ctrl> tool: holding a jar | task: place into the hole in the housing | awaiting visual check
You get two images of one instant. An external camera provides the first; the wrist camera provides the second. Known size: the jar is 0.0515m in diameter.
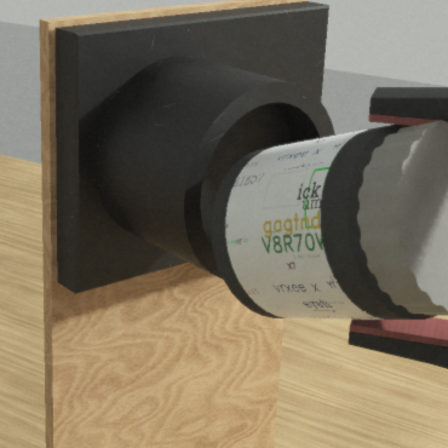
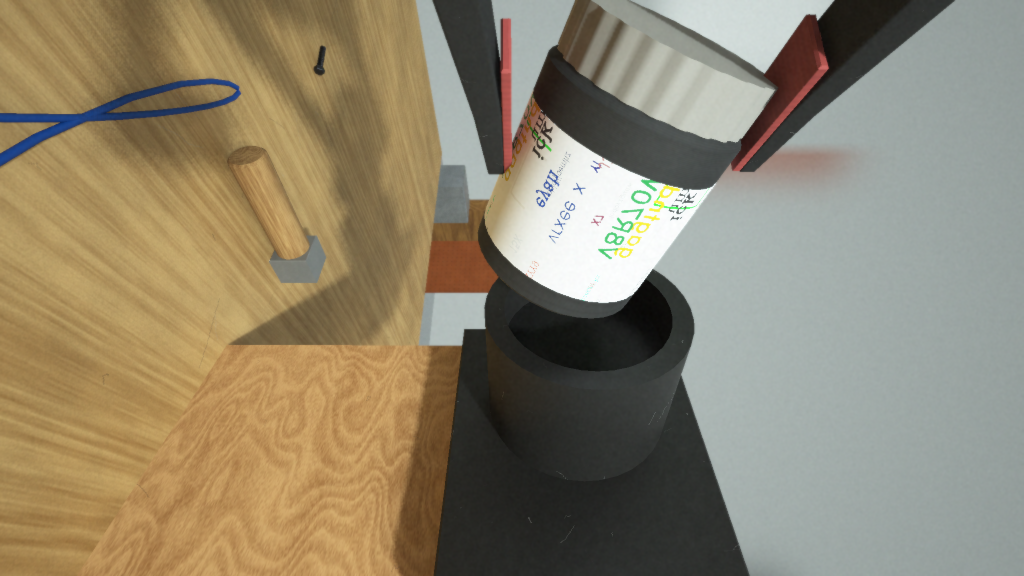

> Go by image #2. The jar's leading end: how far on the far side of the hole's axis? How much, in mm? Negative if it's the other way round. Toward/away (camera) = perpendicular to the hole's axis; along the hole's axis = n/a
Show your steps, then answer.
Image #2: leading end at (553, 261), hole at (586, 307)
Image #1: leading end at (272, 233), hole at (264, 184)
Let g be the gap along the axis, d the offset away from image #2's camera, and s the offset to the right in image #2
s ≈ -11.8 mm
In image #2 it looks 13.1 mm out along the axis: 0.75 g + 0.66 d + 0.03 s = 13.1
In image #1 it looks 7.5 mm out along the axis: 0.74 g - 0.65 d - 0.2 s = 7.5
Solving: g = 12.4 mm, d = 6.3 mm
So: 6.3
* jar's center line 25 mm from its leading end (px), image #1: (332, 228)
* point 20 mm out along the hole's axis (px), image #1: (310, 202)
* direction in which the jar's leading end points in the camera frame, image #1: [-0.57, 0.07, 0.82]
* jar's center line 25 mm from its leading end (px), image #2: (590, 195)
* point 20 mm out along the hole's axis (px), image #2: (593, 256)
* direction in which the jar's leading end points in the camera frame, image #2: [-0.35, 0.70, 0.62]
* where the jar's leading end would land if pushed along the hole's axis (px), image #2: (551, 291)
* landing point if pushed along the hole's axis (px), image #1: (244, 221)
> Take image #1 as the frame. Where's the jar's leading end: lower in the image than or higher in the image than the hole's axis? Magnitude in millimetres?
13.1 mm lower
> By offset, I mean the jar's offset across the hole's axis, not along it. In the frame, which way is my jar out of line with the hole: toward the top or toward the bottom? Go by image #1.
bottom
